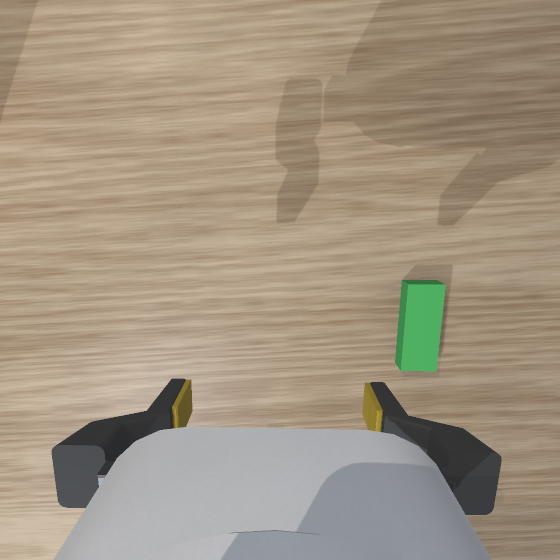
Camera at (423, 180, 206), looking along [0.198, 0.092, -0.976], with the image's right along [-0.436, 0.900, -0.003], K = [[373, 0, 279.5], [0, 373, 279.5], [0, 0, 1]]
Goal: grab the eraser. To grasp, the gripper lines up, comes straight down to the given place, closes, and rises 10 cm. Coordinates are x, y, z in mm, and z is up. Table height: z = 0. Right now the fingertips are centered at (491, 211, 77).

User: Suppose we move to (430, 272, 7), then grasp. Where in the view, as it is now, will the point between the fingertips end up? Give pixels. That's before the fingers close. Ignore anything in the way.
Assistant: (427, 283)

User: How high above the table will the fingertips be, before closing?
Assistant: 7 mm

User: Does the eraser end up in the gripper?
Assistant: Yes

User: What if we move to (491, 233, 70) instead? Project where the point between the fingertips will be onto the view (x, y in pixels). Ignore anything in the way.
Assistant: (328, 410)

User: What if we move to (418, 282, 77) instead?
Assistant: (544, 309)
